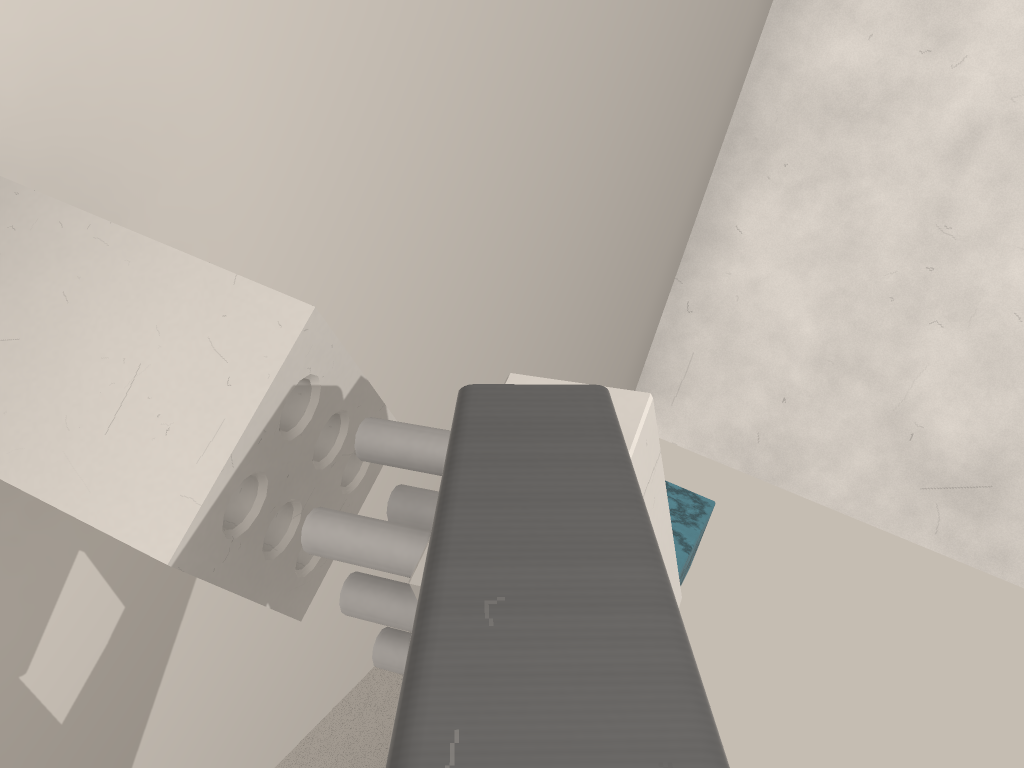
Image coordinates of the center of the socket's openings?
(307, 484)

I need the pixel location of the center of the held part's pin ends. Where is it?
(374, 547)

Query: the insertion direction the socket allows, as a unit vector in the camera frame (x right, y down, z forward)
[-0.89, -0.37, 0.26]

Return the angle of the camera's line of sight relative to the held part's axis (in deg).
62.3

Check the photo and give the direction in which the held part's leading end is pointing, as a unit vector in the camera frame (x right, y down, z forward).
[-0.92, -0.13, 0.38]

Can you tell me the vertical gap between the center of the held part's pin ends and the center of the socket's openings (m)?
0.0124

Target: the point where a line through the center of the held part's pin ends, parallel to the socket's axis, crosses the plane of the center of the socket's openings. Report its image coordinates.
(282, 503)

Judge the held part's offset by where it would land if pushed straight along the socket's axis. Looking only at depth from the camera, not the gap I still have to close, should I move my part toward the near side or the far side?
Toward the far side.

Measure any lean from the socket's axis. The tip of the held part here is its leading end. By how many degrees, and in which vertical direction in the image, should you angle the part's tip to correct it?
11.3° up

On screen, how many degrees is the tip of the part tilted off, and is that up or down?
11.3°, down

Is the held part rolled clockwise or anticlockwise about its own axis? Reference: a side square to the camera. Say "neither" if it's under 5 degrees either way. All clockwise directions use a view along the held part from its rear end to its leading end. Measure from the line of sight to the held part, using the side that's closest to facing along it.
Clockwise

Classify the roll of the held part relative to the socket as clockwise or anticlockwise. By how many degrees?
19.0 degrees clockwise

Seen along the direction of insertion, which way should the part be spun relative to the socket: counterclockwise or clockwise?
It should be spun counterclockwise.

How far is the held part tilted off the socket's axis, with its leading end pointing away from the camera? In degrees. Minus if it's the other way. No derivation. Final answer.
+10.3

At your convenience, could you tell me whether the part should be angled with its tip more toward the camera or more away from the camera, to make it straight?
Toward
